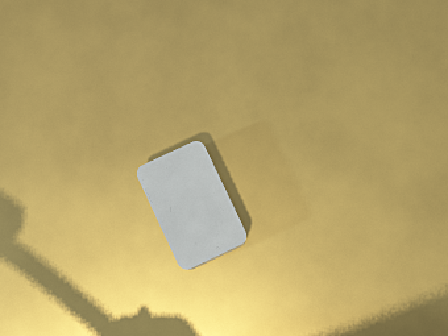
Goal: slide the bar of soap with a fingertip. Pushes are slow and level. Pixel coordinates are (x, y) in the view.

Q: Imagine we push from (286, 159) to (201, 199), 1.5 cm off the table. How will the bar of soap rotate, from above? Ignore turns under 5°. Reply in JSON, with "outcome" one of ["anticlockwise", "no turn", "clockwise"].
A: {"outcome": "no turn"}
